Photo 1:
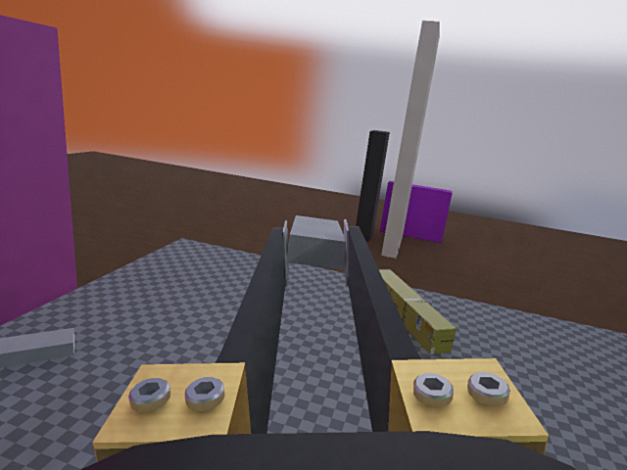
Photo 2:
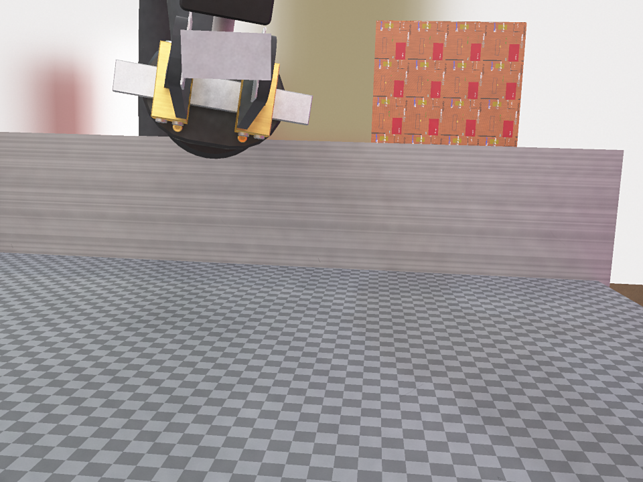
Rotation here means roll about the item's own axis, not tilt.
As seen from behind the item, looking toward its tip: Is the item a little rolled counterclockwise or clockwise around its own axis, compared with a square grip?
clockwise
